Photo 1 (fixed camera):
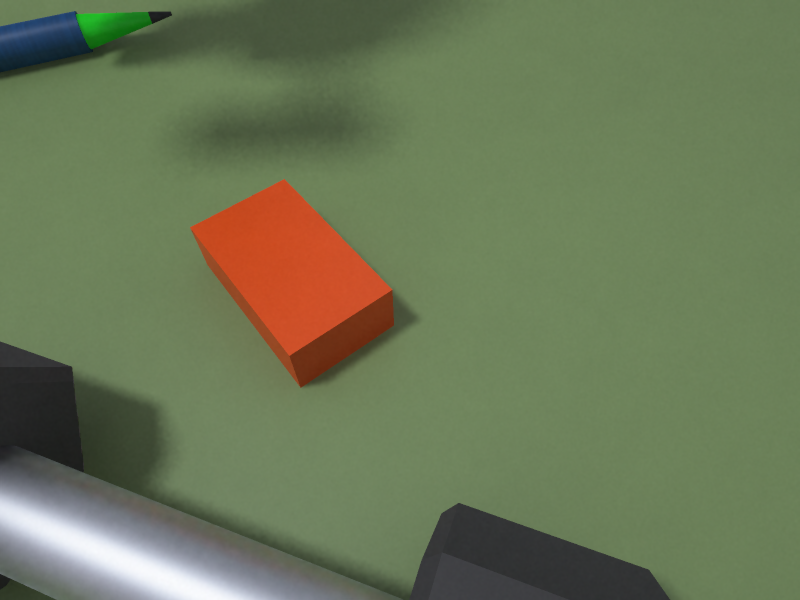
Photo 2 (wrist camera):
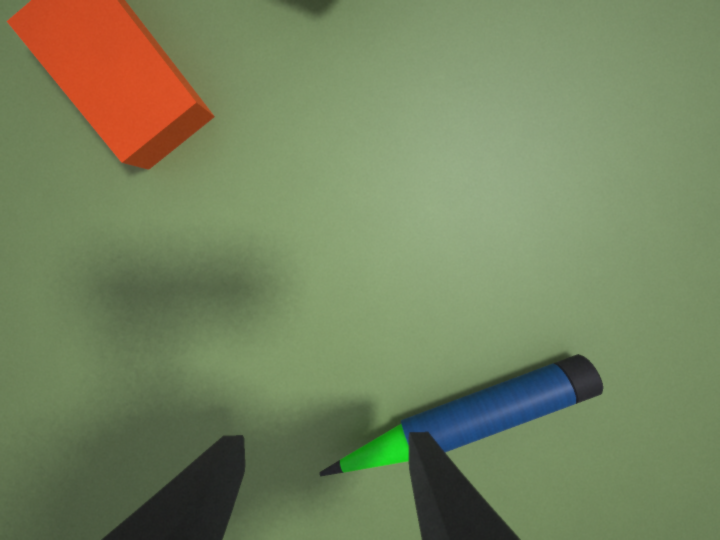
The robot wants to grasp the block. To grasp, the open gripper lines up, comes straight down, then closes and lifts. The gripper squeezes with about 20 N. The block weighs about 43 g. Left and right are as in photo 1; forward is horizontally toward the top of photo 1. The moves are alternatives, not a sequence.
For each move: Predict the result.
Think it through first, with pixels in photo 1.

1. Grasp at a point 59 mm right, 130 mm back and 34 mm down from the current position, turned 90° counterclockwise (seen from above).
Open fingertips: (228, 194) and (201, 326)
Their height above the table: 11 mm
Way in: clear.
The fingers overlap it by 10 mm from their tips.
They meet a corner or a slope.
That's too steep for friction to hold.
Answer: It slips out as the fingers close.

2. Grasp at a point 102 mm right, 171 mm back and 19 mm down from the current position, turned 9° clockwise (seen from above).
Open fingertips: (225, 321) and (430, 343)
Their height above the table: 25 mm
Way in: clear.
Between the pads: nothing. They close 5 mm short of it.
Answer: The fingers miss it, and close on air.

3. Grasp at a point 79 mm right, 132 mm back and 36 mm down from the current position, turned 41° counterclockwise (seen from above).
Open fingertips: (200, 313) and (339, 221)
Their height above the table: 8 mm
Way in: clear.
The fingers overlap it by 12 mm from their tips.
Width at the pads: 37 mm
Once gripped, the pads press on it head-on.
Weight: about 43 g
Center of mass: (292, 276), 10 mm horizontally from the middle of where it's gripped
The pads can hold that.
Answer: It's held firmly, and lifts cleanly.

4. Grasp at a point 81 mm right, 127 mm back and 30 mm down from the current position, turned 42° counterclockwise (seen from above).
Open fingertips: (202, 289) and (342, 198)
Their height above the table: 14 mm
Way in: clear.
The fingers overlap it by 6 mm from their tips.
Width at the pads: 38 mm
Once gripped, the pads press on it about 5° from head-on.
Weight: about 43 g
Center of mass: (292, 276), 13 mm horizontally from the middle of where it's gripped
The pads can hold that.
Answer: It's held firmly, and lifts cleanly.

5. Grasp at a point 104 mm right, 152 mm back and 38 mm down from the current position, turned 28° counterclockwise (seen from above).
Open fingertips: (258, 354) and (419, 279)
Their height above the table: 6 mm
Way in: clear.
The fingers overlap it by 14 mm from their tips.
Width at the pads: 40 mm
Once gripped, the pads press on it about 5° from head-on.
Weight: about 43 g
Center of mass: (292, 276), 20 mm horizontally from the middle of where it's gripped
The pads can hold that.
Answer: It's held firmly, and lifts cleanly.

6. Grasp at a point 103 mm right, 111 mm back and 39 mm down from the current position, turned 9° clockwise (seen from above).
Open fingertips: (269, 218) and (424, 231)
Their height above the table: 5 mm
Way in: a finger hits the block at (247, 198).
Answer: A finger hits the block on the way in.
